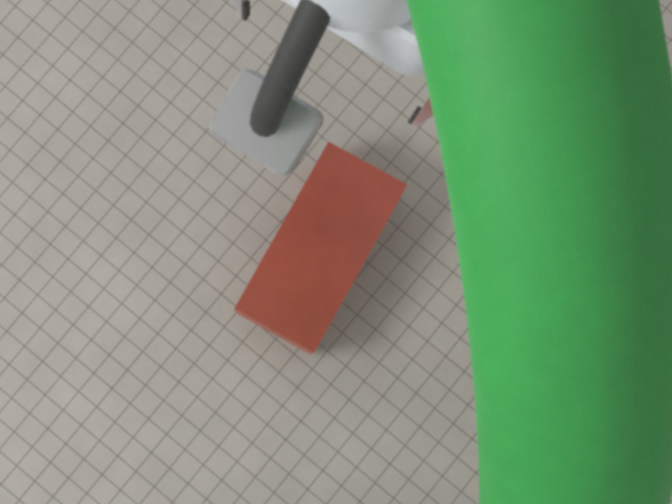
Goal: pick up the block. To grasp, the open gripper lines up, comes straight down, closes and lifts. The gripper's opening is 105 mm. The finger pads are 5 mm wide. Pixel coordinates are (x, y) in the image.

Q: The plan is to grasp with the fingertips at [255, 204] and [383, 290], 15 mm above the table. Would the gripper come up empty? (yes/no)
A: no
